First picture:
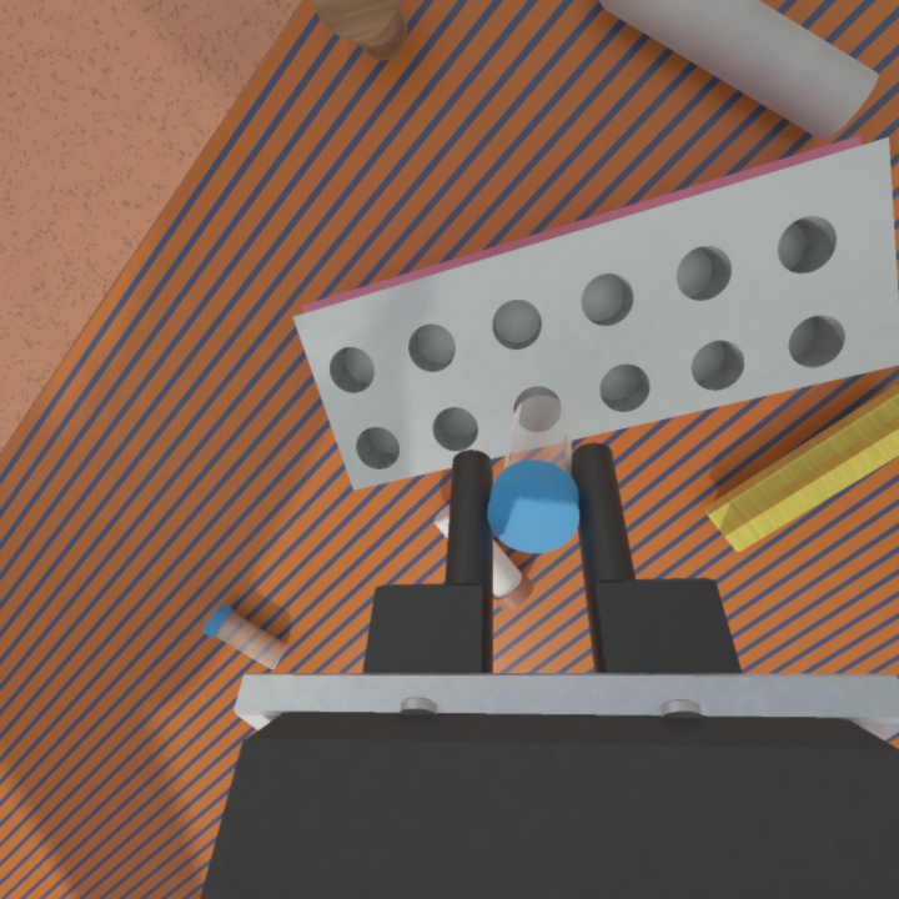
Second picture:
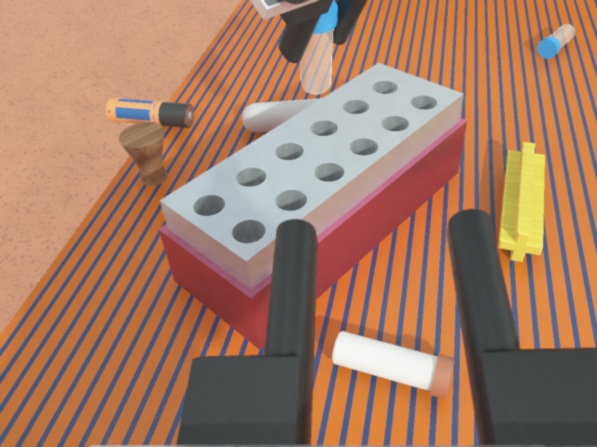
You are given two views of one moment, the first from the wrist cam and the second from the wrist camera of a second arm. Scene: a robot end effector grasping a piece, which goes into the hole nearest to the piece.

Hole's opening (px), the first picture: (537, 409)
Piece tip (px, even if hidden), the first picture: (542, 419)
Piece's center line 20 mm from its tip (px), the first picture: (538, 459)
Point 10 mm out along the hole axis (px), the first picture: (538, 417)
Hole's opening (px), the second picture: (329, 172)
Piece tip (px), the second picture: (315, 85)
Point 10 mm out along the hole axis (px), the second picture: (328, 156)
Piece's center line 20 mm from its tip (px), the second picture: (316, 50)
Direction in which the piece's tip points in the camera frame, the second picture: [0.01, 0.58, 0.81]
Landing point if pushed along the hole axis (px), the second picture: (318, 163)
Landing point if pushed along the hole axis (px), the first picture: (537, 383)

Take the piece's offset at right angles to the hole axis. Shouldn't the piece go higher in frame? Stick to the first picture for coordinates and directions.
No

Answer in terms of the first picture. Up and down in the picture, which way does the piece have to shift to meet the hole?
Down

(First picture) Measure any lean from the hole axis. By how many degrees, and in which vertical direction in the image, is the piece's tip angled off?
11.2° up

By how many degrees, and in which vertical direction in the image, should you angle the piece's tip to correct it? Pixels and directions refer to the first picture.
11.2° down

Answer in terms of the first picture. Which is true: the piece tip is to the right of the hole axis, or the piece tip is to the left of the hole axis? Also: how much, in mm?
0.6 mm left
